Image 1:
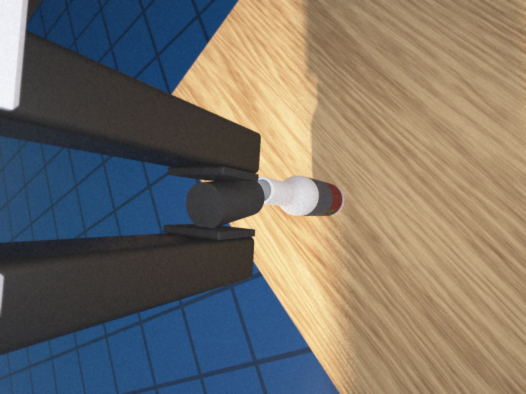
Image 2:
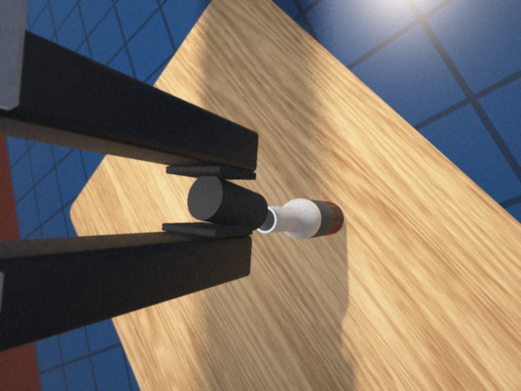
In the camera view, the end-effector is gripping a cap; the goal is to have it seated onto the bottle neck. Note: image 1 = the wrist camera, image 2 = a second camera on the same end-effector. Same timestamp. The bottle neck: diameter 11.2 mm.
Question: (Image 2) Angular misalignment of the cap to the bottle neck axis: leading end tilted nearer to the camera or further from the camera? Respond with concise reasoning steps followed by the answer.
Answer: If it were straight, the cap would be seen about 33° from end-on
It's seen about 36° from end-on
Its tail end leans 36 - 33 = 3° further from the camera, so its leading end points nearer to the camera
Answer: Nearer
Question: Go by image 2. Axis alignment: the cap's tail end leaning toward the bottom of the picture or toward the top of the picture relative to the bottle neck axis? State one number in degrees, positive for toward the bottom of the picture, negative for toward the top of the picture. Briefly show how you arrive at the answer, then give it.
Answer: Leading end at (251,211)
20 mm back along its center line: (217,200)
If it were straight, that would be at (218,211)
The difference has a component of 10.4 px toward the top of the picture
At about 3.1 px/mm, that's 10.4 / 3.1 = 3.4 mm
Its tail end leans asin(3.4 / 20) = 10° that way, so its leading end points toward the bottom of the picture
Answer: -10
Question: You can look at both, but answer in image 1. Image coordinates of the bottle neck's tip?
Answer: (261,190)
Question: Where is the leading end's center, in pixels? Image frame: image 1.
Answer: (247,196)
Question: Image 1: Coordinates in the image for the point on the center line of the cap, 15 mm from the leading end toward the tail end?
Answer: (225,201)
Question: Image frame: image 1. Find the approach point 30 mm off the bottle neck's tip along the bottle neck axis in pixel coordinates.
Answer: (213,183)
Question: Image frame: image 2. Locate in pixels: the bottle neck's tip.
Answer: (264,219)
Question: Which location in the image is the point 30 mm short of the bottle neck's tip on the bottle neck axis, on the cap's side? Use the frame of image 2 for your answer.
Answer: (217,220)
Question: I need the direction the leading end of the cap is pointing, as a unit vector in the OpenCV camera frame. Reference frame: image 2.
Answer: [0.54, 0.22, 0.81]
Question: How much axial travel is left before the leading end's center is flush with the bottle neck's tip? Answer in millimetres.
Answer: 9.7 mm
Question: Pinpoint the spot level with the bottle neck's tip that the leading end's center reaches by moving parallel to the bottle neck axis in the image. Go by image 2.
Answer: (264,212)
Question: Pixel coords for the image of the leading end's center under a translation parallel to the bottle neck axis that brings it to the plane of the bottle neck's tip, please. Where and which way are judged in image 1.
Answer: (261,197)
